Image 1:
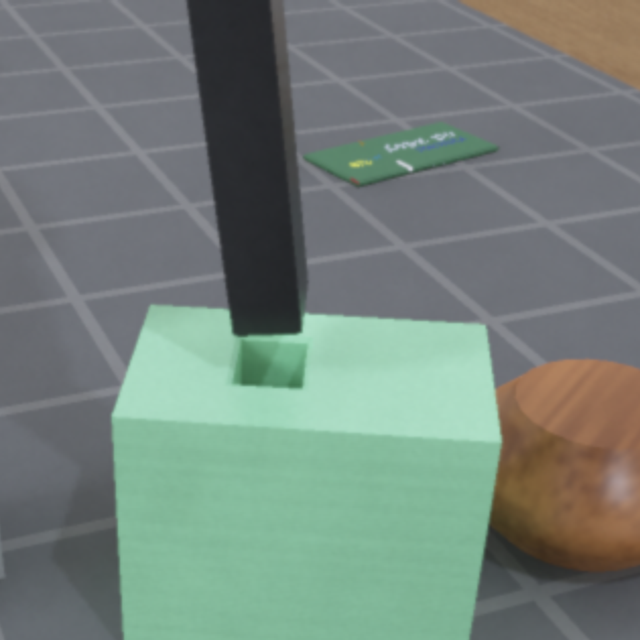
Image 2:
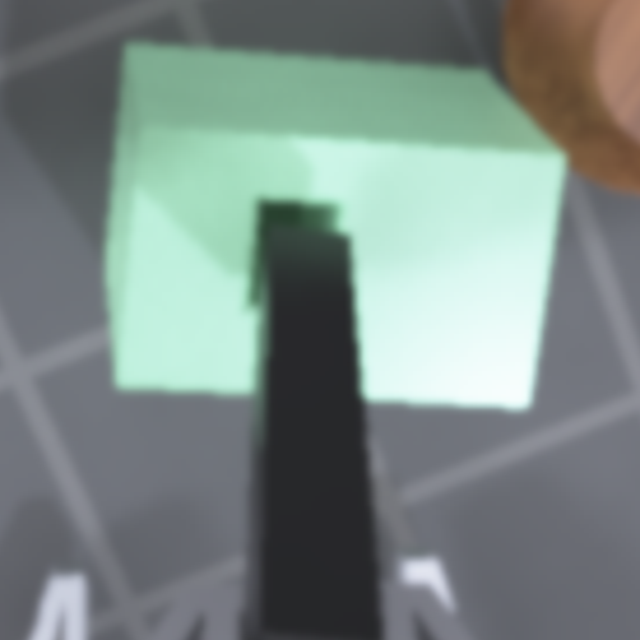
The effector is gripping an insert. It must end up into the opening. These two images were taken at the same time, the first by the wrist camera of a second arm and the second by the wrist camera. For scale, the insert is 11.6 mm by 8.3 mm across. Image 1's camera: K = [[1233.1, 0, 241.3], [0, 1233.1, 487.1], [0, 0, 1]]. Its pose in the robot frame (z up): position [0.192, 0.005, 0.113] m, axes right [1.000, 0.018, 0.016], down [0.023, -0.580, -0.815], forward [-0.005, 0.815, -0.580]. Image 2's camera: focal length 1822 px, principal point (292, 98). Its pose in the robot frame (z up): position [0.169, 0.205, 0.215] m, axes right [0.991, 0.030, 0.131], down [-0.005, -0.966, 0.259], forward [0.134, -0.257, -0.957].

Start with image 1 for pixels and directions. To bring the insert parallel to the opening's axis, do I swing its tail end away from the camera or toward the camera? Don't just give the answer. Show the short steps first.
If it were straight, the insert would be seen about 63° from end-on
It's seen about 59° from end-on
Its tail end leans 63 - 59 = 4° toward the camera, so its tip points away from the camera
=> Away
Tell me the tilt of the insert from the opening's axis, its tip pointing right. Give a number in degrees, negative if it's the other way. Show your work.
Tip at (271, 313)
30 mm back along its center line: (244, 71)
If it were straight, that would be at (280, 63)
The difference has a component of 34.9 px left
At about 9.32 px/mm, that's 34.9 / 9.32 = 3.7 mm
Its tail end leans asin(3.7 / 30) = 7° that way, so its tip points right
=> 7
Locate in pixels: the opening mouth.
(270, 360)
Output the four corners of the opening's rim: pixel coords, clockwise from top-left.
(241, 335), (308, 339), (302, 386), (231, 382)
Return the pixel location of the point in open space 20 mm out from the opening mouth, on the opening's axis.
(276, 208)
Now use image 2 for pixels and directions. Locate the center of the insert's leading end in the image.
(302, 279)
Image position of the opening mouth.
(295, 256)
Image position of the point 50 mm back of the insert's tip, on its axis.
(308, 557)
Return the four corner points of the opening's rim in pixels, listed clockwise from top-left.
(260, 199), (342, 205), (329, 312), (248, 308)
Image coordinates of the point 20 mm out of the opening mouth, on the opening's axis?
(323, 329)
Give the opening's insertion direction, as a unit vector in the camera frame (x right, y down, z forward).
[-0.13, -0.26, 0.96]
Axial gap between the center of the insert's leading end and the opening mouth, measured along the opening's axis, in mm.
6.6 mm
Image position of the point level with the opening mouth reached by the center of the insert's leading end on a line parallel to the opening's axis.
(294, 256)
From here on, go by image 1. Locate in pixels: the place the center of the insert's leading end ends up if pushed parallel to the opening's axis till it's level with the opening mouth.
(270, 360)
